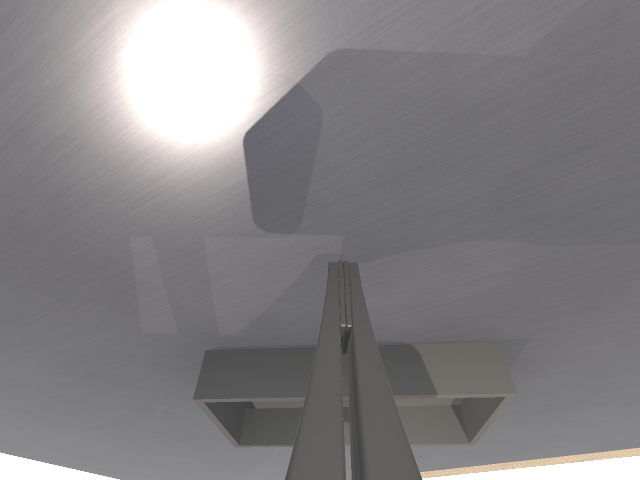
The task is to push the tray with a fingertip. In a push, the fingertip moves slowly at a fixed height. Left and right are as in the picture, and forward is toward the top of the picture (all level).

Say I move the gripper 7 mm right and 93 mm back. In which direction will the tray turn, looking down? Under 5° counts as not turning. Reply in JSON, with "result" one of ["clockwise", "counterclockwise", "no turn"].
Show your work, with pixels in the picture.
The push goes from (341, 276) to (347, 386).
In the picture, it goes mostly down.
The center of mass is at (350, 393). Projected to the push's height, it's at (350, 399).
The push's line passes through the center of mass.
Pushing down, through the center of mass, slides it with almost no turn.
Answer: {"result": "no turn"}

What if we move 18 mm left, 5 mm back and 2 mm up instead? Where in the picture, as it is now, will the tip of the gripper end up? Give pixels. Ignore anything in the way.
(290, 290)
